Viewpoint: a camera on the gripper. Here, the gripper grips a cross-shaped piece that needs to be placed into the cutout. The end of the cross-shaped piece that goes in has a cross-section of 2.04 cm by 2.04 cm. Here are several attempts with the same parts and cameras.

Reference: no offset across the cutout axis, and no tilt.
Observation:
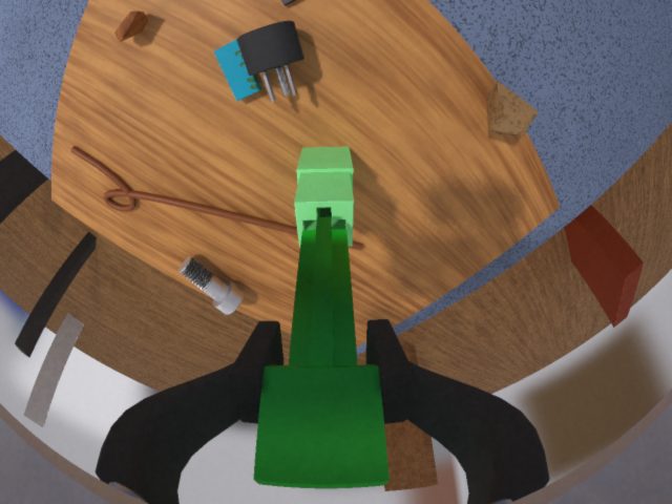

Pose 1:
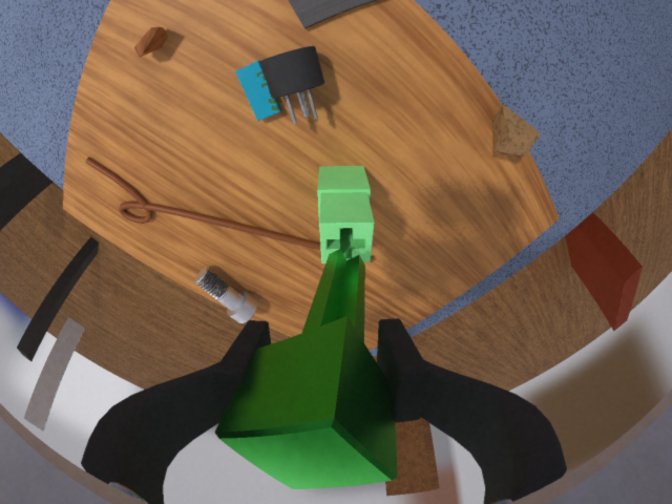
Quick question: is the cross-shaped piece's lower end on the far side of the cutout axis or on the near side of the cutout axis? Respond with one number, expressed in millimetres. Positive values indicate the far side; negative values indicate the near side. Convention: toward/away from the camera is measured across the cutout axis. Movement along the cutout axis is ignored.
+5.1
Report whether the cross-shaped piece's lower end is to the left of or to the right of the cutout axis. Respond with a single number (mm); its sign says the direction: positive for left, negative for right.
+2.1
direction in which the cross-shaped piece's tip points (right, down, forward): [0.10, -0.35, 0.93]
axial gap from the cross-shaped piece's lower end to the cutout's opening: 12.5 mm

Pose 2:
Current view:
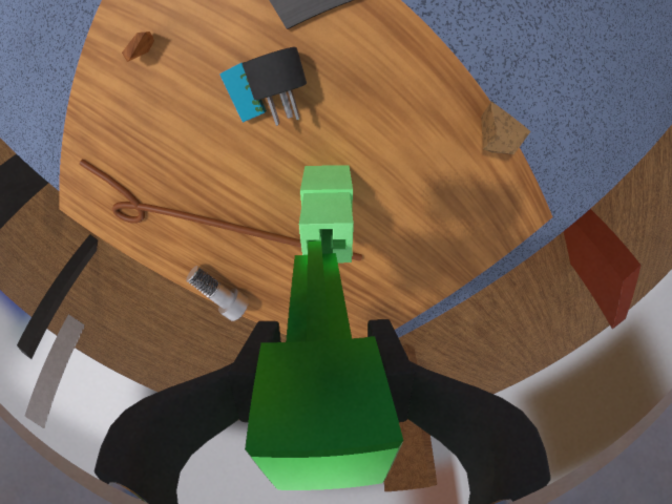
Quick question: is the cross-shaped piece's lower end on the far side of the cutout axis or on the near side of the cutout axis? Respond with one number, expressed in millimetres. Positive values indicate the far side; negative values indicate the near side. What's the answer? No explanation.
-0.1
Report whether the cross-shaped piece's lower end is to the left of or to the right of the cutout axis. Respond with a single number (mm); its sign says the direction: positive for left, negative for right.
+5.5
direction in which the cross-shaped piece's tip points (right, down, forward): [-0.08, -0.43, 0.90]
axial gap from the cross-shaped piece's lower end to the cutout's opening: 11.9 mm

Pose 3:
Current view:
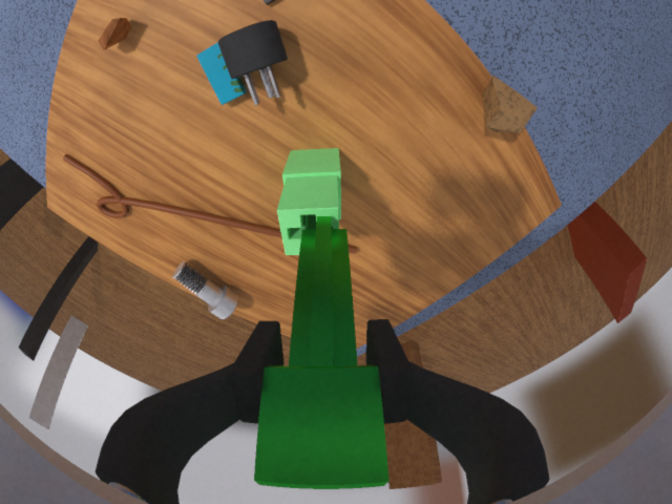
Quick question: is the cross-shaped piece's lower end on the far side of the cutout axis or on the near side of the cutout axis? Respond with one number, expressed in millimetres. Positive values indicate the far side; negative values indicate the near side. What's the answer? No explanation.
-0.7
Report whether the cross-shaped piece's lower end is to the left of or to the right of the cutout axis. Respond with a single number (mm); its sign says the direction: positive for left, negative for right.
-6.8
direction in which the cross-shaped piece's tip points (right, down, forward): [-0.02, -0.67, 0.74]
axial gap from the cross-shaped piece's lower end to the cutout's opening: 1.1 mm

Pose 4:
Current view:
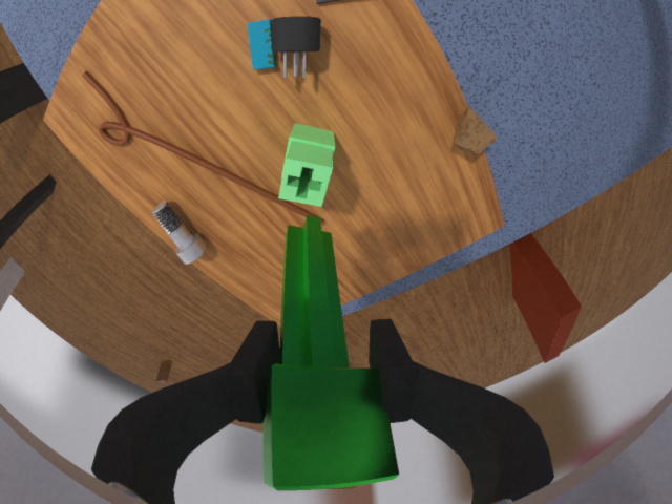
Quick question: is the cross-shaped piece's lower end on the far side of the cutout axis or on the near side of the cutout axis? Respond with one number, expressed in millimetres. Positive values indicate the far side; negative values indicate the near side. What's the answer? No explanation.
+2.7
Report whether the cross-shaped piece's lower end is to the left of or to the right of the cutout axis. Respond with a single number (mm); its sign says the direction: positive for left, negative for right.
-4.2
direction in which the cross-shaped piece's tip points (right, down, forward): [-0.10, -0.67, 0.73]
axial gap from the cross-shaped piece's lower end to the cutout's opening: 43.8 mm

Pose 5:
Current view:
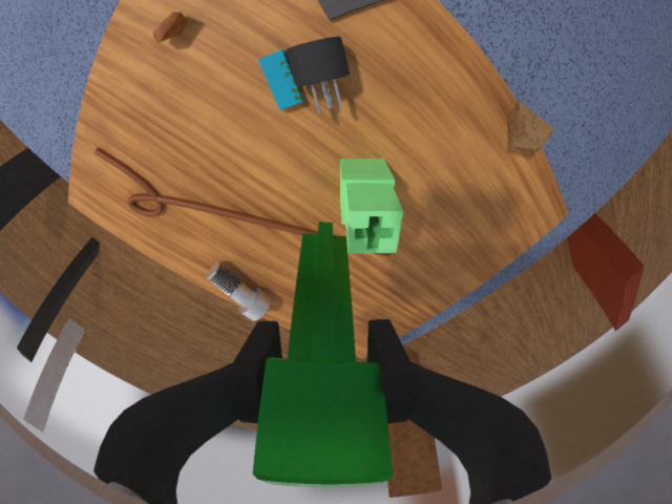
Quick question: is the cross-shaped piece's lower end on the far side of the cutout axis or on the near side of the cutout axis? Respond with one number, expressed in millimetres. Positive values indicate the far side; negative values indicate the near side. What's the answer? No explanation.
-8.0
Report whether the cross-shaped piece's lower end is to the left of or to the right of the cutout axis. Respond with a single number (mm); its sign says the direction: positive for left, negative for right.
+25.2
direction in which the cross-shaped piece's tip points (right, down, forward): [-0.02, -0.62, 0.79]
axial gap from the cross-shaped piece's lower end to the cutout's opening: 11.5 mm

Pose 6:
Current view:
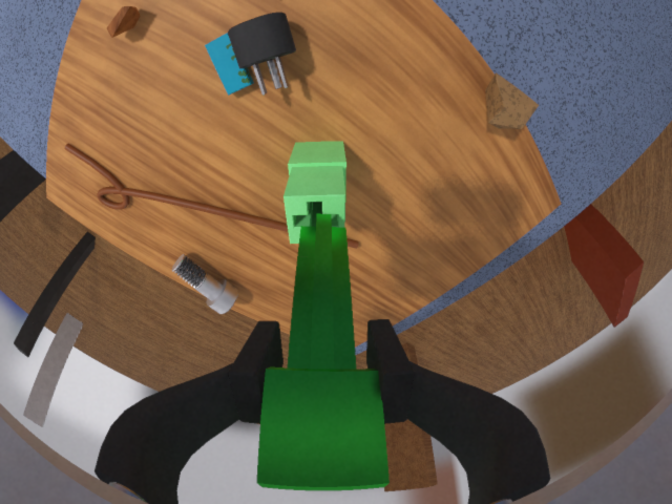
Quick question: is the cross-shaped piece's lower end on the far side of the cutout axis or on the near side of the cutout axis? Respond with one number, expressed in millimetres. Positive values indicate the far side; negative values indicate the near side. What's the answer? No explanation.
+2.7
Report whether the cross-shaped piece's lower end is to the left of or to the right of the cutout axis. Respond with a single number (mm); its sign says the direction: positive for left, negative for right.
-3.7
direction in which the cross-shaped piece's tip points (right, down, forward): [-0.02, -0.69, 0.72]
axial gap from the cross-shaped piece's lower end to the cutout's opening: 4.4 mm

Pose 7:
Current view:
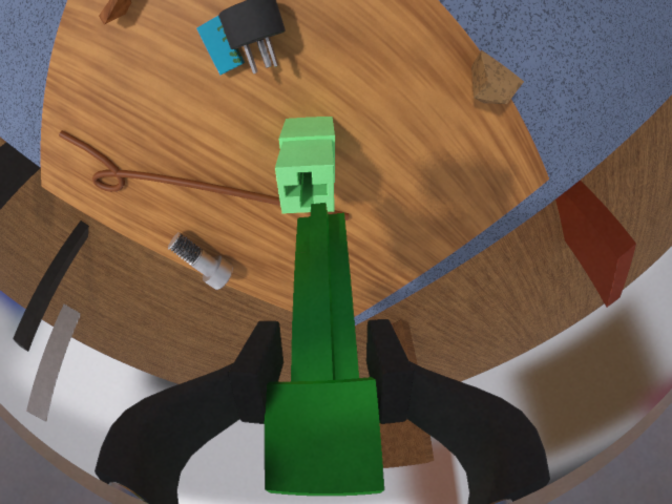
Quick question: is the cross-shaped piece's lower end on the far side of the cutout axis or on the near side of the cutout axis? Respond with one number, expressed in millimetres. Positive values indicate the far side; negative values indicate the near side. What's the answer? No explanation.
+2.1
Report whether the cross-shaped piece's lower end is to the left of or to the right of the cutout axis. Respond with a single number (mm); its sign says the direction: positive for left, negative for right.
-7.5
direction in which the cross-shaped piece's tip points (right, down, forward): [-0.05, -0.79, 0.62]
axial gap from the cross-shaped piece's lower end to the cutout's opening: 20.0 mm
